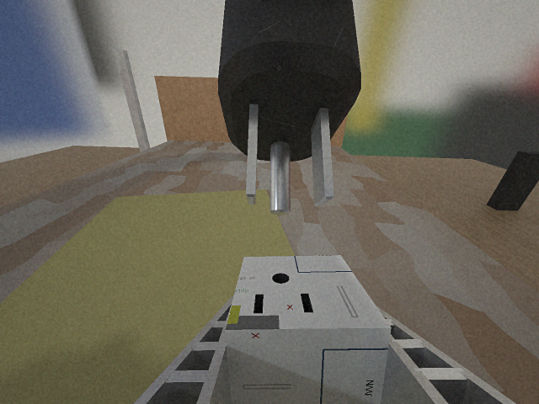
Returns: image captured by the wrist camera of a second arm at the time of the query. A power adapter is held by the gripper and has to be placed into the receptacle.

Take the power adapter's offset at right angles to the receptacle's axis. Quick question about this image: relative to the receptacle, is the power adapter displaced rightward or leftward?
It's displaced rightward.

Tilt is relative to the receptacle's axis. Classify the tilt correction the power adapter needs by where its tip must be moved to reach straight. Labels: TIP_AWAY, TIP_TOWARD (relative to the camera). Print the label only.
TIP_AWAY

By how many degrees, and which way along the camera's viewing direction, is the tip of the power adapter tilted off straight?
27° toward the camera

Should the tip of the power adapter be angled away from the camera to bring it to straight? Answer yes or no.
yes

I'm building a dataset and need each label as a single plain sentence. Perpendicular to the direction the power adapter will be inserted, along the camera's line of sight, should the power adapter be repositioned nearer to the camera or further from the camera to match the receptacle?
It should be repositioned further from the camera.
